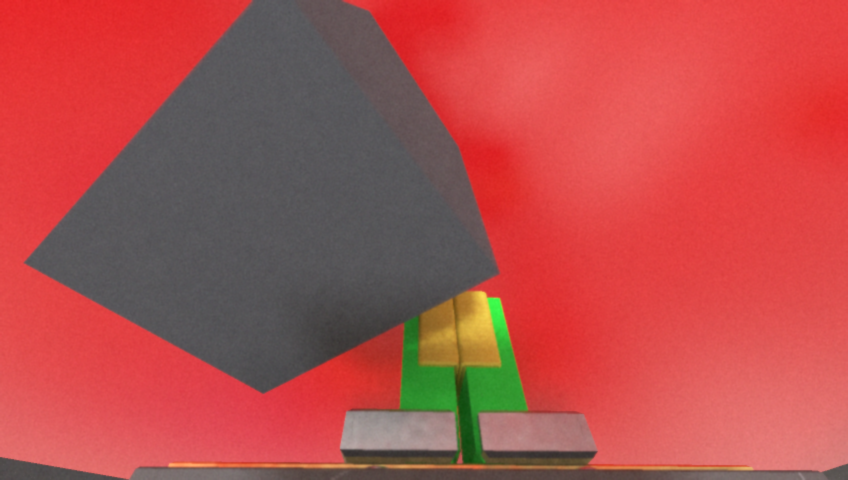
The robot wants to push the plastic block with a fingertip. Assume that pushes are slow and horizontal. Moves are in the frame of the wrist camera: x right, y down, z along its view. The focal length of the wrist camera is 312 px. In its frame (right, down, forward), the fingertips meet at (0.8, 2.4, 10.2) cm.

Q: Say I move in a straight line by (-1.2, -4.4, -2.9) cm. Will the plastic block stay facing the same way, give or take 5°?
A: No

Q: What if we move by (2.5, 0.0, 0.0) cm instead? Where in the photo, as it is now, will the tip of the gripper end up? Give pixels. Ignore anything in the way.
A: (524, 314)

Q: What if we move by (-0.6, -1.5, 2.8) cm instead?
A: (429, 262)

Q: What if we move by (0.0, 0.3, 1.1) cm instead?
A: (446, 315)

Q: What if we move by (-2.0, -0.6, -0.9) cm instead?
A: (382, 302)

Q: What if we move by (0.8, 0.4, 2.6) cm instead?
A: (463, 308)

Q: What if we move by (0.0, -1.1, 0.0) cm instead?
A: (449, 280)

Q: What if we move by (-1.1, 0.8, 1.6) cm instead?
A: (416, 325)

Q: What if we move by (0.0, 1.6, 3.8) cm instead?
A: (442, 329)
